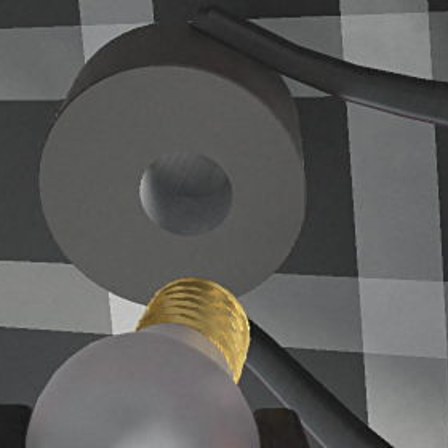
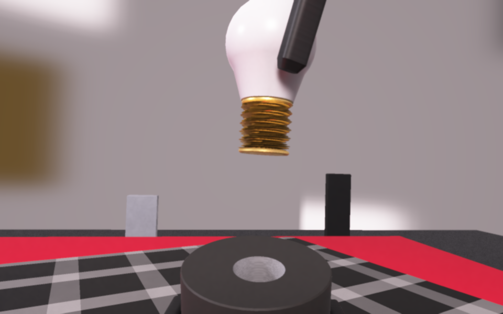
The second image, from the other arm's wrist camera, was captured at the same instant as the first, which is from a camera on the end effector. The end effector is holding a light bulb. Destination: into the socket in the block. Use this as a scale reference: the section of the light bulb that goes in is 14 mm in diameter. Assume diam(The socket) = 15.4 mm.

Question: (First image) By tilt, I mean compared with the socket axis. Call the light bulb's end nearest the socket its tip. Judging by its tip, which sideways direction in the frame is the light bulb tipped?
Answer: Right
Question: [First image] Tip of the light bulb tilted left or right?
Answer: Right
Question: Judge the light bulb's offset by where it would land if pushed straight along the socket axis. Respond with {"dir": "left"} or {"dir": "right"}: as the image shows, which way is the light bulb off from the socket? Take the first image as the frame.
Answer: {"dir": "right"}
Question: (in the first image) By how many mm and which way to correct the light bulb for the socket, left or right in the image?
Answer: 4.1 mm left
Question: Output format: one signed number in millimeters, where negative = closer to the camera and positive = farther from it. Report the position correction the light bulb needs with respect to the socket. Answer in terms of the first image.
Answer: -0.6
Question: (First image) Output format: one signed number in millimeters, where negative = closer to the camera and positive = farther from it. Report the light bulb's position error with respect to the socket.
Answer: 0.6
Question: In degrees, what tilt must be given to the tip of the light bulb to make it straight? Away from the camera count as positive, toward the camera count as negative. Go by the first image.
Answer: -6°
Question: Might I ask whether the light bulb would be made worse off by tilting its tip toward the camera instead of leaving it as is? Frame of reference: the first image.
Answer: No
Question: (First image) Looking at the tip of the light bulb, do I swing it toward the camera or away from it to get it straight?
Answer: Toward
